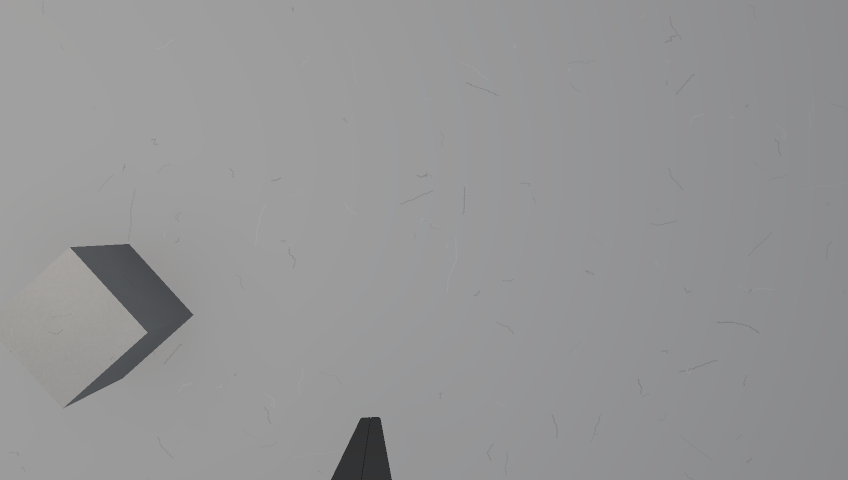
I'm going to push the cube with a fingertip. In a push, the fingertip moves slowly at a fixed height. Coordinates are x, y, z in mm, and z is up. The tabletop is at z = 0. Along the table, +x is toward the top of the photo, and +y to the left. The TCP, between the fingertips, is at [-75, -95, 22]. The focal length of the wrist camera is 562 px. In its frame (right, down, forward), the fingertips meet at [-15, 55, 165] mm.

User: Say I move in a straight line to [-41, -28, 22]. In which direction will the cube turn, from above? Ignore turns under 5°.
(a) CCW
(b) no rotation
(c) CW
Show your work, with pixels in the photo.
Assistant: The push goes from [371, 425] to [142, 309].
In the photo, it goes mostly left.
The center of mass is at [98, 318]. Projected to the push's height, it's at [86, 322].
The push's line passes above the center of mass.
Pushing left, above the center of mass, turns it counterclockwise.
Answer: a
